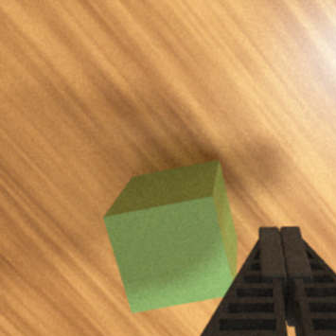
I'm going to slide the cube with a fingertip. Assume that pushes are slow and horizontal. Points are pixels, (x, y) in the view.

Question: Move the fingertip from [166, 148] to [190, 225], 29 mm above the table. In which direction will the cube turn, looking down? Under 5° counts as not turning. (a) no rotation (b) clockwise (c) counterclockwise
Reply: b
